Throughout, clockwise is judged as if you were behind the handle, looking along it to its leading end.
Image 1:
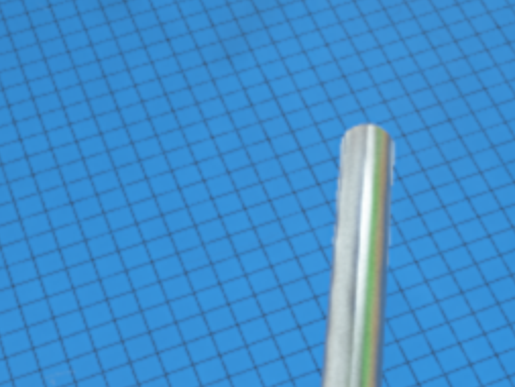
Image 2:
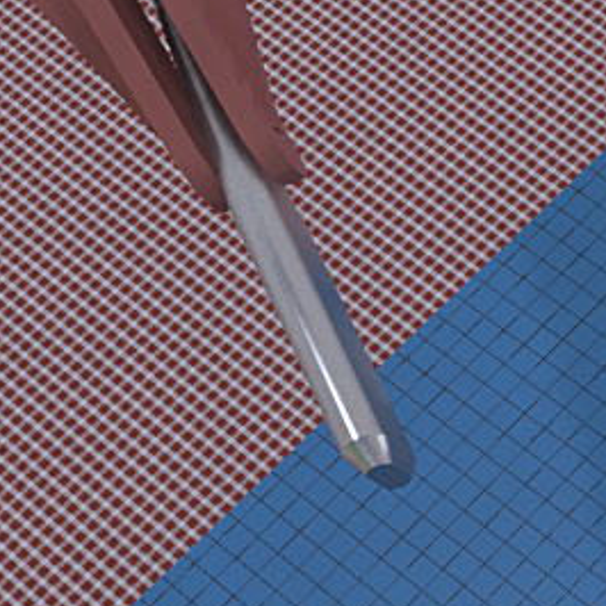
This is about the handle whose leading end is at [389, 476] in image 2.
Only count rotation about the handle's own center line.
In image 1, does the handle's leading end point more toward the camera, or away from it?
away
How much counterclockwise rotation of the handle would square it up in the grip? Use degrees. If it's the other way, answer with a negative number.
+5
